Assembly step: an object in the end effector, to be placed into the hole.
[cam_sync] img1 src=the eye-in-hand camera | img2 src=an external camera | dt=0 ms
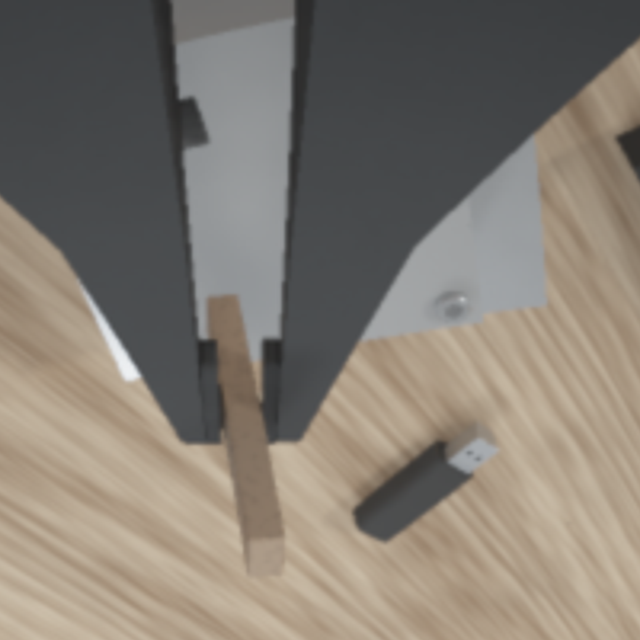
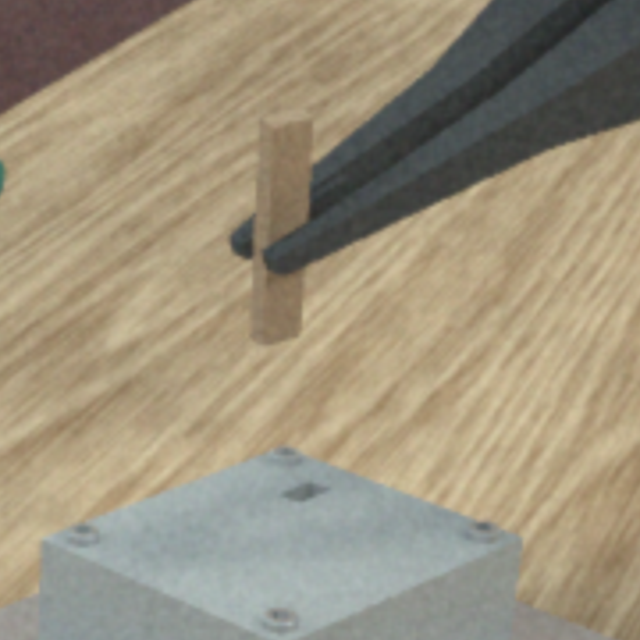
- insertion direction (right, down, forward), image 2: [-0.01, 0.86, 0.50]

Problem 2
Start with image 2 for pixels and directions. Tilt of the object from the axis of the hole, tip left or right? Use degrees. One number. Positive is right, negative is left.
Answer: 1

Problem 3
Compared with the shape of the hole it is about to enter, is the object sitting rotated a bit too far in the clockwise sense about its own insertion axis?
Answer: Yes
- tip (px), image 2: [275, 337]
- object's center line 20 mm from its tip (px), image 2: [280, 237]
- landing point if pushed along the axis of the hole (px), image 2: [262, 513]

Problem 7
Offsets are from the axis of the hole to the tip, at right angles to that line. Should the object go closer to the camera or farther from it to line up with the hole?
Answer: Farther

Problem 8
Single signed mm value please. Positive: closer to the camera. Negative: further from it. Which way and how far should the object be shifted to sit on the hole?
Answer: -12
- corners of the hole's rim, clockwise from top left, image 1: [160, 103], [194, 95], [211, 143], [178, 151]
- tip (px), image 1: [222, 315]

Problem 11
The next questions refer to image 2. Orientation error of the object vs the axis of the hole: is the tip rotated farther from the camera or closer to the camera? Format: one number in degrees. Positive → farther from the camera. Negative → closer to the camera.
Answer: 8

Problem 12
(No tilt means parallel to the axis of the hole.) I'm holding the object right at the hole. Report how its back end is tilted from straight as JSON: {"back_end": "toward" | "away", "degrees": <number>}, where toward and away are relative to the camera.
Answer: {"back_end": "toward", "degrees": 8}
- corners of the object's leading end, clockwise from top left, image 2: [248, 338], [287, 327], [301, 336], [262, 348]
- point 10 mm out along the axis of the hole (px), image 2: [309, 444]
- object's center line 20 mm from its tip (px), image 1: [241, 417]
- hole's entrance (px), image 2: [305, 492]
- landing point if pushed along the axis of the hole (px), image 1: [217, 189]
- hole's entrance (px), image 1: [186, 123]
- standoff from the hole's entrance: 35 mm

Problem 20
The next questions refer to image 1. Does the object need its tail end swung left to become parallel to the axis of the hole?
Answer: yes

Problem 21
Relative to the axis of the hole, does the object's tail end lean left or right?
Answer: right

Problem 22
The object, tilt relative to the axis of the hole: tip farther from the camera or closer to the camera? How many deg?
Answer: 6° closer
